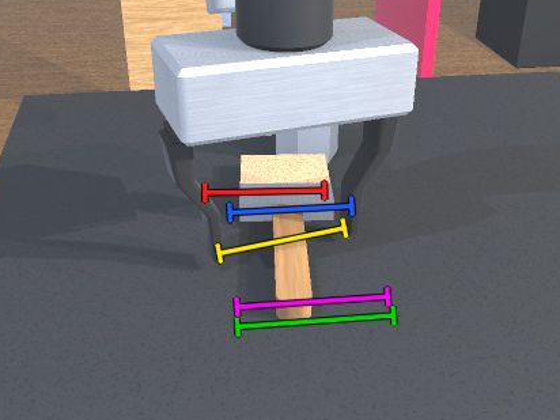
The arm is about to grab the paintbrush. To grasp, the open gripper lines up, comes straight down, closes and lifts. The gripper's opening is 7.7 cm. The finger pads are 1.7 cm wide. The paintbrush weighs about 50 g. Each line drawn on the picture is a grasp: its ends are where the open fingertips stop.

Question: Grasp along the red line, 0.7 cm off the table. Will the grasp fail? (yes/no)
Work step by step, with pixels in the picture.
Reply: Open fingertips: [205, 192] and [324, 190]
Way in: a finger hits the paintbrush at [328, 189].
Answer: yes
